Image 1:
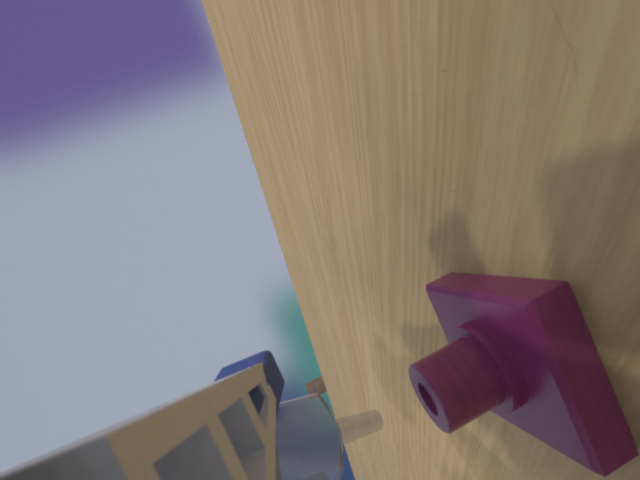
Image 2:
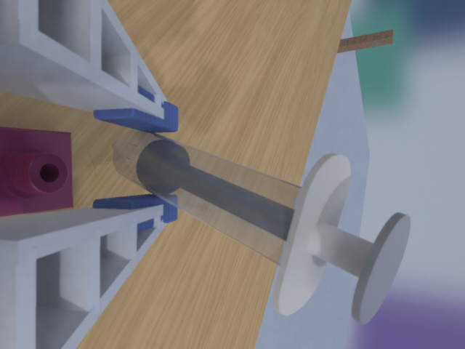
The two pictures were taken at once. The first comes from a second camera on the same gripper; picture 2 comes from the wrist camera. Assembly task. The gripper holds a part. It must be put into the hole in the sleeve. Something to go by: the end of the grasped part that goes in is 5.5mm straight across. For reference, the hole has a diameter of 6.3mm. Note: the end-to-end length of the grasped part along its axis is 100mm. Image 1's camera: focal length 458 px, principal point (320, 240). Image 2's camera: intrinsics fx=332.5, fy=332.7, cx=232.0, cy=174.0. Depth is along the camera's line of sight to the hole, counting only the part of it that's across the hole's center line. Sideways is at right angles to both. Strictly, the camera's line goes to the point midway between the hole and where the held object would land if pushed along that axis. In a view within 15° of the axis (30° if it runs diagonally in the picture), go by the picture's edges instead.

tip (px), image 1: (378, 419)
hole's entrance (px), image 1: (427, 399)
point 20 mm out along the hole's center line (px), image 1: (330, 453)
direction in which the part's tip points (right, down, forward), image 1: [0.91, -0.12, 0.39]
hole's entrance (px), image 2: (49, 172)
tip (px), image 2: (117, 145)
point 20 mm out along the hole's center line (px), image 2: (89, 172)
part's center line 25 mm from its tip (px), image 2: (156, 163)
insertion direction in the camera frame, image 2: [-0.87, 0.00, 0.50]
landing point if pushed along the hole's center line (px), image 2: (105, 145)
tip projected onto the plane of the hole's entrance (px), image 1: (402, 406)
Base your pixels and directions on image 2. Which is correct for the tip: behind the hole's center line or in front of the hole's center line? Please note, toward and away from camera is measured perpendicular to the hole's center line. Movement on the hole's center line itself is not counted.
behind
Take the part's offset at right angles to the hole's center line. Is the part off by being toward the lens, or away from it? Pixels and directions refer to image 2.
Away from the lens, 23 mm.
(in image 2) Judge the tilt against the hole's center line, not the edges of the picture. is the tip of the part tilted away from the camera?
yes
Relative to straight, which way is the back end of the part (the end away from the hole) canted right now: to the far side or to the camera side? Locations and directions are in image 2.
Camera side
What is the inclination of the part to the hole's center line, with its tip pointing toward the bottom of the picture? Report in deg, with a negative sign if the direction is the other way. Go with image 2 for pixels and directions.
-16
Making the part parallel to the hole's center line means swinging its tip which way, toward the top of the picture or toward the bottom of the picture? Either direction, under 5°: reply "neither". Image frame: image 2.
down
